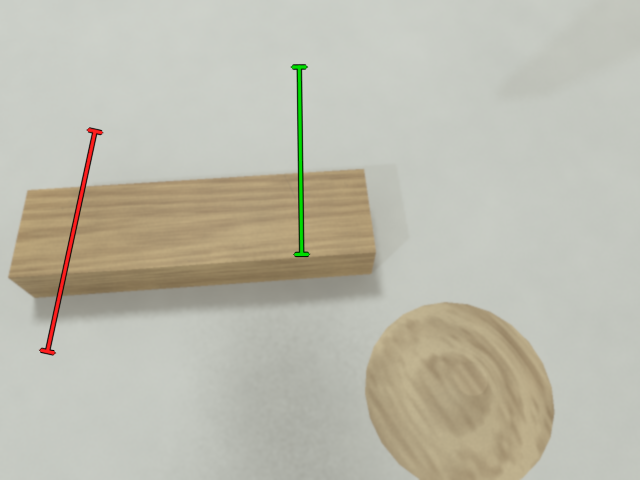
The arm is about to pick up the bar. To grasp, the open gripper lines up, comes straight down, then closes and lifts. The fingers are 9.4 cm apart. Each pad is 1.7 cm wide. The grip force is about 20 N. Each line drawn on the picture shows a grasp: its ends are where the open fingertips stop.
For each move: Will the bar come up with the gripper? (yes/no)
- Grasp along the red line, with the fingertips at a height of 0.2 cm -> yes
